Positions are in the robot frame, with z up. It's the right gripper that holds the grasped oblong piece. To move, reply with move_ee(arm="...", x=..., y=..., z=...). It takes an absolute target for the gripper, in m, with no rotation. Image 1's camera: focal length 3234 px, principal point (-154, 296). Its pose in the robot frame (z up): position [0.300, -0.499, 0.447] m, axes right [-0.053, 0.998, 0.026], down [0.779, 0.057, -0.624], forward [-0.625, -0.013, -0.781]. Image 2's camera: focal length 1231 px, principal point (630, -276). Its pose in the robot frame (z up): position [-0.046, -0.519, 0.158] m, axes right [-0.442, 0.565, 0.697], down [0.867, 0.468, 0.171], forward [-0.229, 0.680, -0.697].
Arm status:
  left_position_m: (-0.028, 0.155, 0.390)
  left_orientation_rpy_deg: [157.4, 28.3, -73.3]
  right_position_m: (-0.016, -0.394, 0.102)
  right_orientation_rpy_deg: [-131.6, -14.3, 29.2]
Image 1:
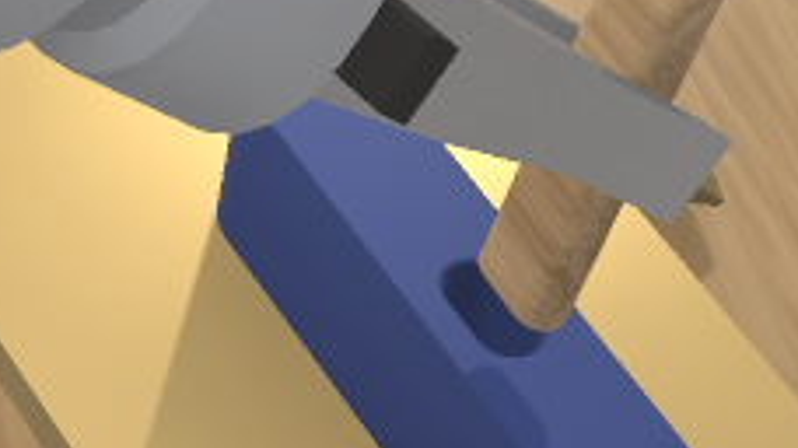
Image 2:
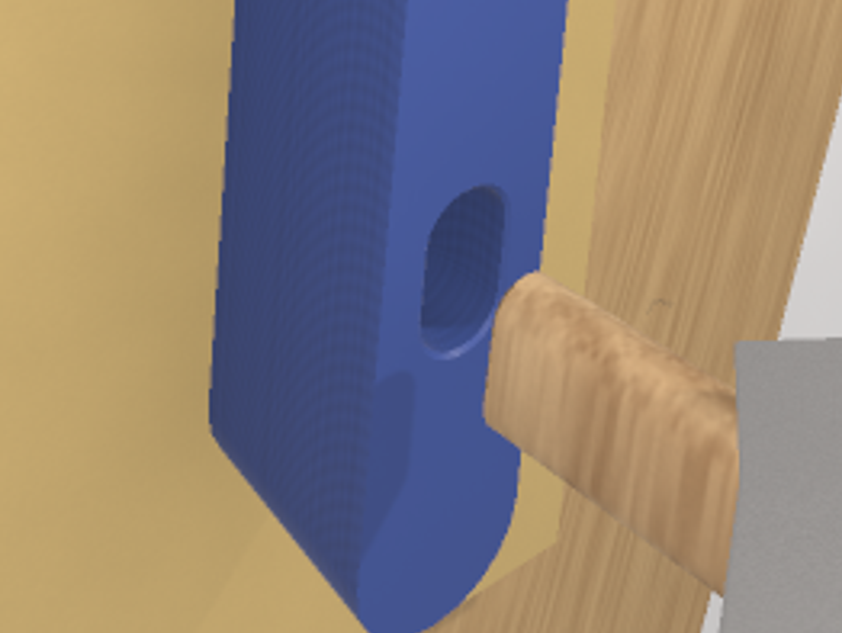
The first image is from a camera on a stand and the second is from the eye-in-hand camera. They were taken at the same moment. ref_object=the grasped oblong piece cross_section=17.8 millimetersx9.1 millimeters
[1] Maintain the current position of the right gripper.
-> move_ee(arm="right", x=-0.016, y=-0.394, z=0.102)
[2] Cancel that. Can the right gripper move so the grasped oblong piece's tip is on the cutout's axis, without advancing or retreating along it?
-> move_ee(arm="right", x=-0.020, y=-0.396, z=0.102)
